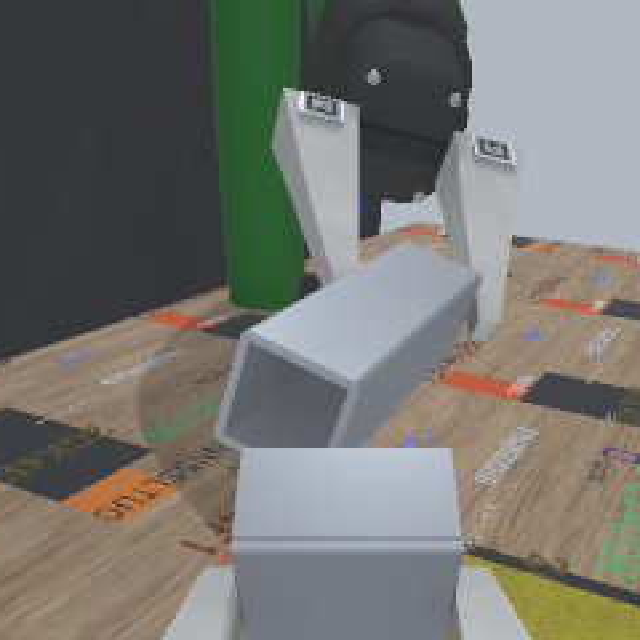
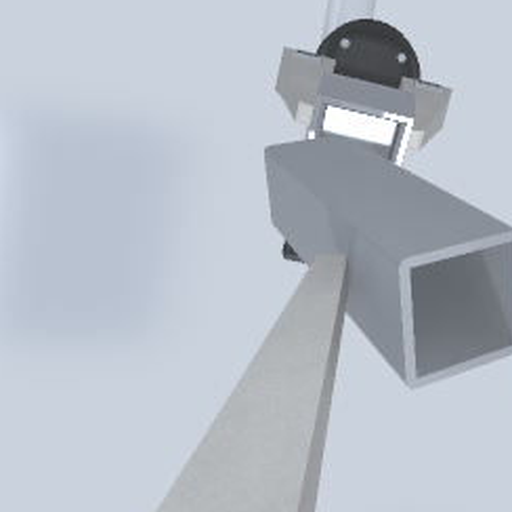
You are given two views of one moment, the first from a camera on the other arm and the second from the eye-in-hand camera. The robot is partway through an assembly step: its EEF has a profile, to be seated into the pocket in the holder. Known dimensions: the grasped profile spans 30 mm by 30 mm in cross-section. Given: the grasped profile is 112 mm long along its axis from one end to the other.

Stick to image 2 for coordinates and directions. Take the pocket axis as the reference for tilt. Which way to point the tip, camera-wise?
Toward the camera.

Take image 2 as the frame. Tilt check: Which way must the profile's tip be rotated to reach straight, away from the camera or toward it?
The tip must be rotated 23° toward the camera.

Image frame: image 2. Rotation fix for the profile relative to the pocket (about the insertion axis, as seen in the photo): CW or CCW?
CW

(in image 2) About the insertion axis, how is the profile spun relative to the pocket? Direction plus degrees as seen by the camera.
CCW 14°

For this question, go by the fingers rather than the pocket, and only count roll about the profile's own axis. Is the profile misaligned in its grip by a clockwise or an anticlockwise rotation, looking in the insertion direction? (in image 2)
Anticlockwise

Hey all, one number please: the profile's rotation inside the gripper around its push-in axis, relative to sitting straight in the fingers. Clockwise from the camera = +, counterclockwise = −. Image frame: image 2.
-4°

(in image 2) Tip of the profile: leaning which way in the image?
Left

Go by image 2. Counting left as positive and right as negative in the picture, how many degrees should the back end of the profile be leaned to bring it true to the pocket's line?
22°

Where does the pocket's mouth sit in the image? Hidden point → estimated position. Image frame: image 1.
(346, 511)

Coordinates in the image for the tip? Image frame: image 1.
(283, 412)

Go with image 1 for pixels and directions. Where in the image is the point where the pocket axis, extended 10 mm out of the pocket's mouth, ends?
(346, 473)

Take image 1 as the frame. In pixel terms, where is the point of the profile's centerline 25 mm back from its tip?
(326, 378)

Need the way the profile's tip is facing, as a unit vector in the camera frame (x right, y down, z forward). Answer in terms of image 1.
[-0.37, 0.37, -0.85]

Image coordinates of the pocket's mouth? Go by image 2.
(355, 149)

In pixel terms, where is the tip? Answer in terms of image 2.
(308, 180)

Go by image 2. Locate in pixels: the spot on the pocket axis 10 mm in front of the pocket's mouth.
(353, 162)

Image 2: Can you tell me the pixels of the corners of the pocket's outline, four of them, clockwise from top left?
(325, 107), (401, 125), (383, 188), (311, 172)

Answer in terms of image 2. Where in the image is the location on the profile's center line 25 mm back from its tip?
(331, 198)

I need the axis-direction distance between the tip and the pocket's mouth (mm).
27

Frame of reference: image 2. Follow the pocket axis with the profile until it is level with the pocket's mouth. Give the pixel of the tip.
(319, 143)

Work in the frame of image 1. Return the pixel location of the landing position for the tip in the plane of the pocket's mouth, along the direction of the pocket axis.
(276, 508)

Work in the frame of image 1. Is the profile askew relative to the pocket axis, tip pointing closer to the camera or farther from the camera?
closer

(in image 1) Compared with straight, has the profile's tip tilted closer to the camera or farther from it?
Closer to the camera.
